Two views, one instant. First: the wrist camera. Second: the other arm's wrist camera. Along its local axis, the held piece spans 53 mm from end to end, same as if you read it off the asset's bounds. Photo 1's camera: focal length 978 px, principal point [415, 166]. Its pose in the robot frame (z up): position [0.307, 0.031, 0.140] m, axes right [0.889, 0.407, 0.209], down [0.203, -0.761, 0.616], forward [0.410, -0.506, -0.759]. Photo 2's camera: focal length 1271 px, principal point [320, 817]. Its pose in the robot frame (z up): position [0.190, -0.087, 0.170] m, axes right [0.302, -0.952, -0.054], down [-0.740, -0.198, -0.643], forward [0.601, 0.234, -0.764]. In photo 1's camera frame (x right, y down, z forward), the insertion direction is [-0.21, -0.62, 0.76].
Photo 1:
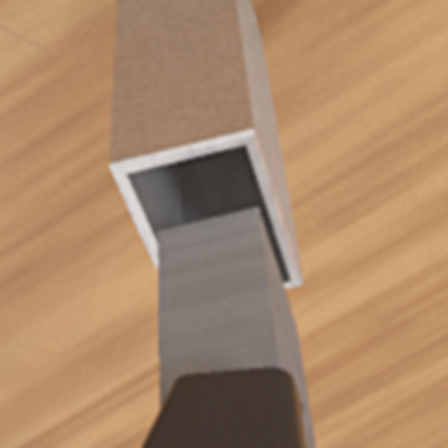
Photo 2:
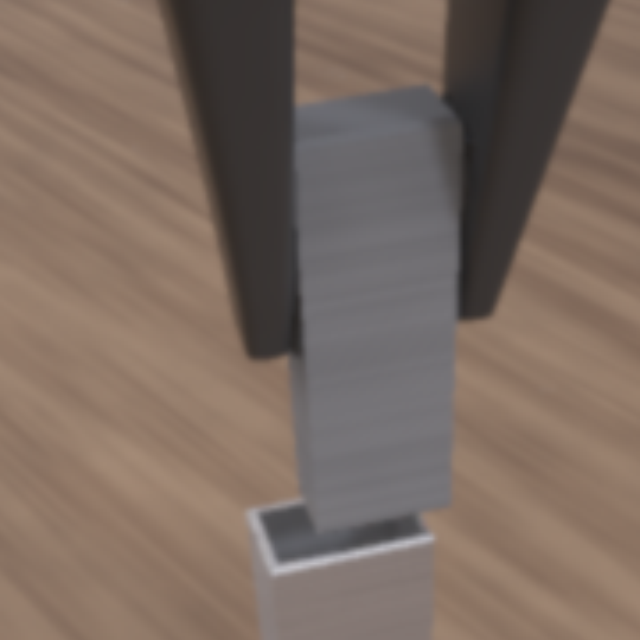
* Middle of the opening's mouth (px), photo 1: [214, 231]
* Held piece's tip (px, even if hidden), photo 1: [230, 276]
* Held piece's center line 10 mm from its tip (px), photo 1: [237, 343]
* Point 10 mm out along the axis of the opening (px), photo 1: [219, 295]
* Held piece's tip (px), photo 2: [373, 502]
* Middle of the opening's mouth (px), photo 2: [338, 522]
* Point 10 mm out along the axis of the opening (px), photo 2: [335, 463]
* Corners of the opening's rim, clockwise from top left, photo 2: [256, 512], [396, 482], [423, 533], [277, 564]
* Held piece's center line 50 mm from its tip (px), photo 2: [364, 136]
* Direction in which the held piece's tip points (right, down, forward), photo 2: [0.05, 0.64, 0.76]
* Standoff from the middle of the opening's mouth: 2 mm
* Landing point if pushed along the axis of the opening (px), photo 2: [374, 513]
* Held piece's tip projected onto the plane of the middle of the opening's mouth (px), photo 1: [229, 264]
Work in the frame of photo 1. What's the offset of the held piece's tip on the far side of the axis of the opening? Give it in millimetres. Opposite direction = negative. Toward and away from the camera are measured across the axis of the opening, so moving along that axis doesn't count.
+5
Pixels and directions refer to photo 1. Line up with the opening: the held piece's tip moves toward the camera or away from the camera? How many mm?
Toward, 5 mm
